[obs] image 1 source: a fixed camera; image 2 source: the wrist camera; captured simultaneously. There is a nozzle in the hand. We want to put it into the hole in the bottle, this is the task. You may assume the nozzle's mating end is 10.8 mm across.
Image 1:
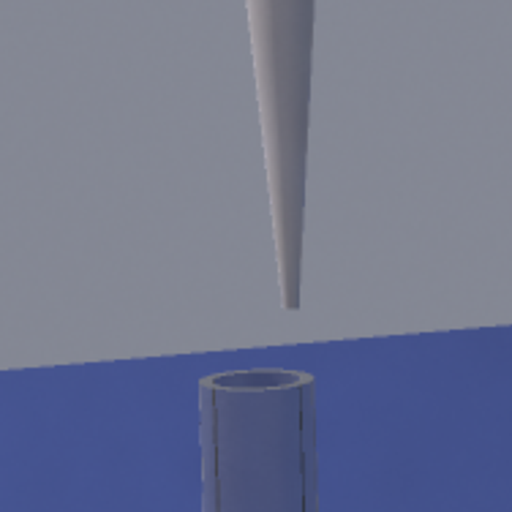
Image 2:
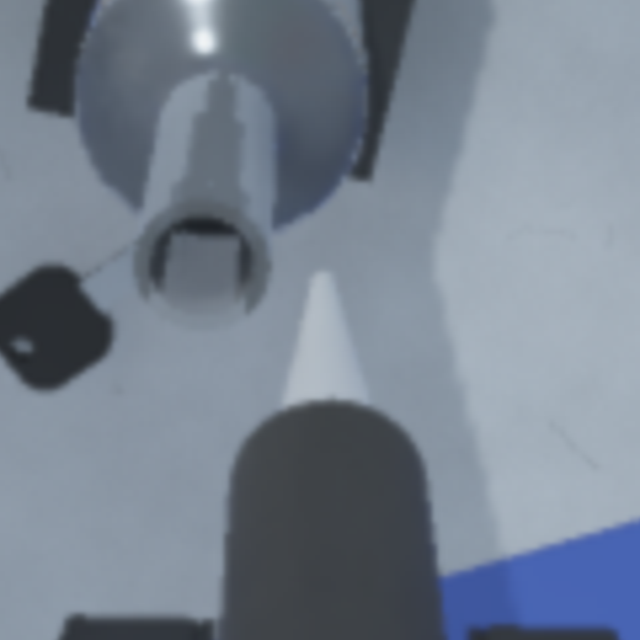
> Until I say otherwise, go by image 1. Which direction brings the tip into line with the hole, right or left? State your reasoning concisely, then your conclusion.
Tip at (290, 308), hole at (256, 379)
Gap along the axis ≈ 7.2 mm
Pushed straight in, it lands at (292, 362)
Its miss has a component of 36.8 px right
Scale that way ≈ 7.71 px/mm
Offset = 36.8 / 7.71 = 4.8 mm
So: left
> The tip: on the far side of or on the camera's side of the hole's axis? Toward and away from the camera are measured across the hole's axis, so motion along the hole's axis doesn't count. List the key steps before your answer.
Image 1: tip at (290, 308), hole at (256, 379)
Image 2: tip at (323, 280), hole at (202, 266)
Let g be the gap along the axis, d the offset away from image 1's camera, and s the offset to the right in image 1
s ≈ 4.8 mm
In image 1 it looks 9.2 mm out along the axis: 0.98 g + 0.18 d = 9.2
In image 2 it looks 12.6 mm across the axis (right is positive): 0.84 d + 0.54 s = 12.6
Solving: g = 7.2 mm, d = 11.9 mm
So: far side
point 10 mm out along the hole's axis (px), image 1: (253, 302)
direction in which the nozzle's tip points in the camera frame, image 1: [0.02, 0.99, 0.14]
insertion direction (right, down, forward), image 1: [0.02, 0.99, 0.14]
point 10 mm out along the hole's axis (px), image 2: (198, 298)
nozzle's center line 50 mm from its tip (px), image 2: (328, 478)
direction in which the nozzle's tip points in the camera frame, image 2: [-0.01, -0.43, 0.90]
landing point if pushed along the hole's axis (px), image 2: (322, 258)
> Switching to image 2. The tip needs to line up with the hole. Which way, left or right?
left
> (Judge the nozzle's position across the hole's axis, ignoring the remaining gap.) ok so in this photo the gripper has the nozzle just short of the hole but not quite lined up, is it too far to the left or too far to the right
too far to the right
